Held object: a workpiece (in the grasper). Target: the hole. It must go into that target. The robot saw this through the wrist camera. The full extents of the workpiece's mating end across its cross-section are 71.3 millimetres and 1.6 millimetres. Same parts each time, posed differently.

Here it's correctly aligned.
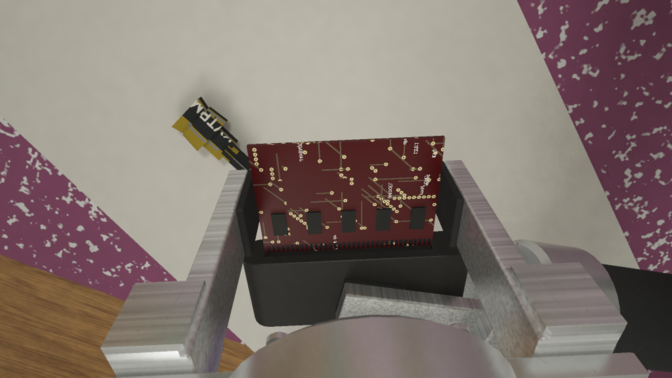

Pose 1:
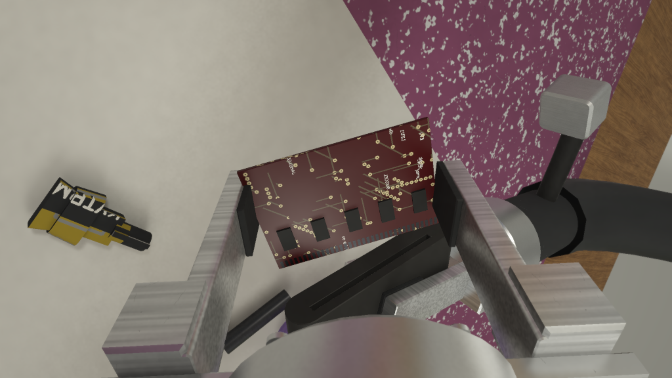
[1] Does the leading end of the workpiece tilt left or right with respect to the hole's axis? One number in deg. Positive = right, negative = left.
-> 10

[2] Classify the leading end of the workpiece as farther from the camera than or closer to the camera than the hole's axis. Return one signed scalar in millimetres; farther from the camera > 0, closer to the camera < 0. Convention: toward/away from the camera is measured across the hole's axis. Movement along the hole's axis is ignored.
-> -2.7

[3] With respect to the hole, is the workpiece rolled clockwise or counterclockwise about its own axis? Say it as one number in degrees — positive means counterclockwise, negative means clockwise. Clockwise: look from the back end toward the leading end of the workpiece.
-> -29
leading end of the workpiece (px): (358, 245)
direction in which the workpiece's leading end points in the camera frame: [0.22, 0.79, 0.57]

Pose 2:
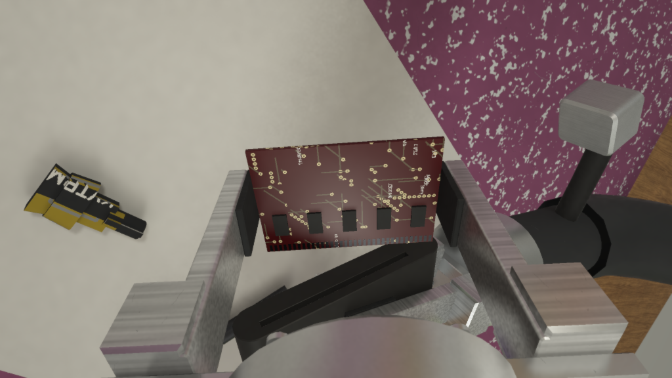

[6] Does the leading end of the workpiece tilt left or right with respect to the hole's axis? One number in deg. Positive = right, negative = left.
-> 1

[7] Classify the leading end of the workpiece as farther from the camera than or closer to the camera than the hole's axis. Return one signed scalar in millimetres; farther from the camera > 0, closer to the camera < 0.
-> 11.5

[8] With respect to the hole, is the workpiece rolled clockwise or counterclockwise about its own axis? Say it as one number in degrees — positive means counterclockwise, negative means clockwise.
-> -29
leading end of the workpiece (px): (349, 245)
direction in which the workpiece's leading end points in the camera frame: [0.06, 0.80, 0.59]

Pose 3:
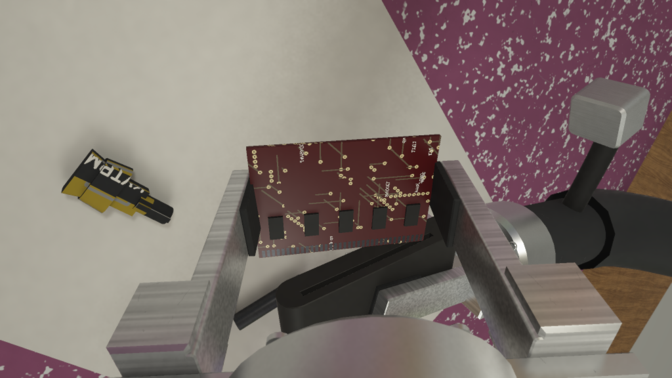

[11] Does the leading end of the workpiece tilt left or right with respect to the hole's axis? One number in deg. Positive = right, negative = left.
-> -2

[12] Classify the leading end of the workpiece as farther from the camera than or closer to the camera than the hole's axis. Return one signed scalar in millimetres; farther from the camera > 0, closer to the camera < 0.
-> -6.3

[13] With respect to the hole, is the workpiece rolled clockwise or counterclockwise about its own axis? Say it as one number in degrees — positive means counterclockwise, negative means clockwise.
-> -21
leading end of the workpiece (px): (343, 248)
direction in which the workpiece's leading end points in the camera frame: [-0.01, 0.84, 0.54]

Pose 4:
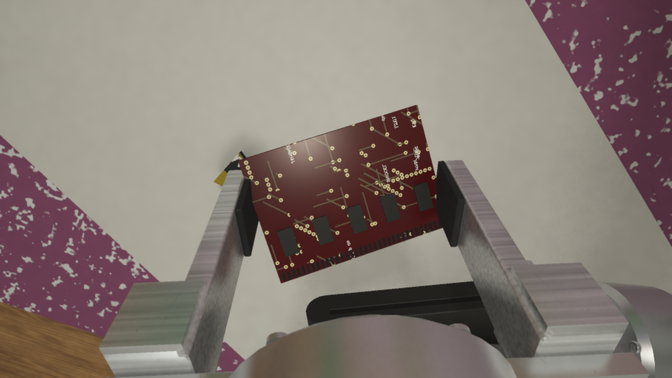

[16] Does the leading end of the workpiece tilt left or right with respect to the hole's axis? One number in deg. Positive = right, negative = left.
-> 12

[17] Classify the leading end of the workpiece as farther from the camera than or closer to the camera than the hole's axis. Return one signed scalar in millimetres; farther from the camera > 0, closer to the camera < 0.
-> 3.3

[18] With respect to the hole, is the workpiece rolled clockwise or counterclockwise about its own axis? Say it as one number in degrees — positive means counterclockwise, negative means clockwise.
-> 10
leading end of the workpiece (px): (366, 253)
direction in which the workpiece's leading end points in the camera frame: [0.29, 0.94, 0.18]

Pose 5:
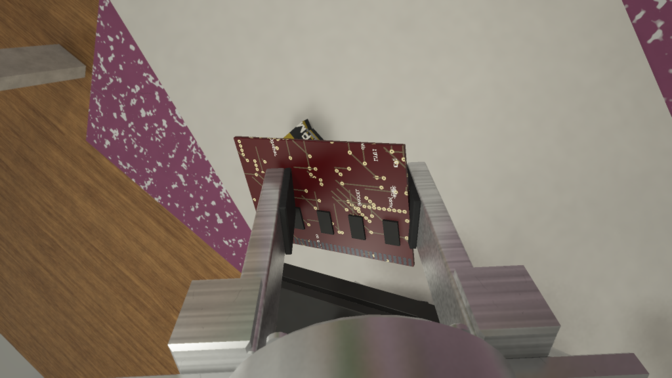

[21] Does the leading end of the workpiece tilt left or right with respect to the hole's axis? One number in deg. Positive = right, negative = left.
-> 5

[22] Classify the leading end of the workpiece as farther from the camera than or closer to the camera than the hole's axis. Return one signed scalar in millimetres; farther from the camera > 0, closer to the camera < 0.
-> -4.5

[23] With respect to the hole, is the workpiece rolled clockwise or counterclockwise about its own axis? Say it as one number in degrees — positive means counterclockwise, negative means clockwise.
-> -2
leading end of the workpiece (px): (332, 250)
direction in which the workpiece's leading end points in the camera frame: [0.16, 0.86, 0.48]

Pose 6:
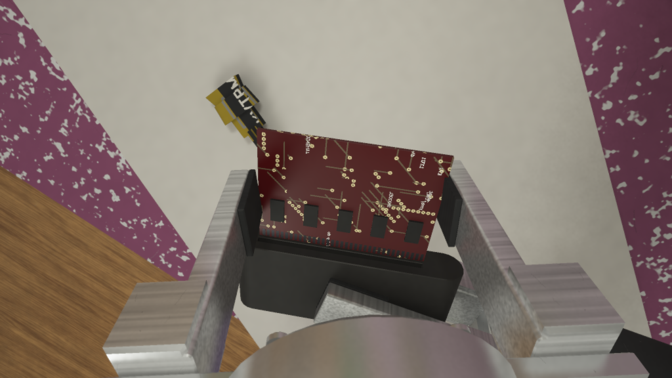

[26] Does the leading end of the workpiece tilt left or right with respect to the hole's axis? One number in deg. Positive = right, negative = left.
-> 0

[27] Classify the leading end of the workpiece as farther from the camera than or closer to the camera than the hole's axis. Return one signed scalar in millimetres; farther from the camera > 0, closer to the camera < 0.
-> 0.0

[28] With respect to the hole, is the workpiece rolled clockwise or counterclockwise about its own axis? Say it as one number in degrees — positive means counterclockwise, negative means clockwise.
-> 0
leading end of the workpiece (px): (340, 246)
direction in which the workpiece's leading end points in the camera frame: [-0.09, 0.82, 0.56]

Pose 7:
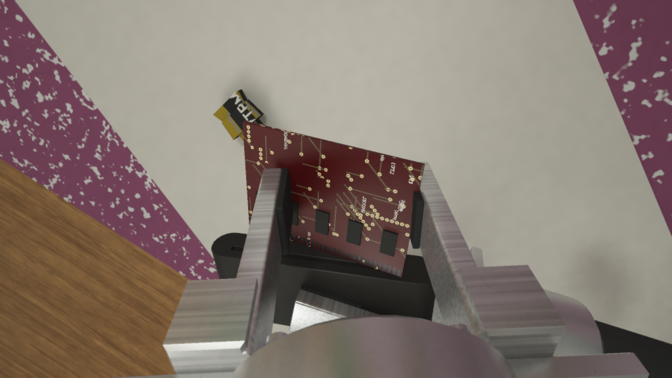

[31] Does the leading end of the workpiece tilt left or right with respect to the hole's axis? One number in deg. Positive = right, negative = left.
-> -6

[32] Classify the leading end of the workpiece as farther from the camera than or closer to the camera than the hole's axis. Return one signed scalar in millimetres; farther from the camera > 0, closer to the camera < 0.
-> 0.9

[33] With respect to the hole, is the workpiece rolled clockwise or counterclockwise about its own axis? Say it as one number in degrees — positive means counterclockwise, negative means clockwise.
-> -10
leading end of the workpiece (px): (321, 249)
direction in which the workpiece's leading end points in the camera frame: [-0.06, 0.85, 0.52]
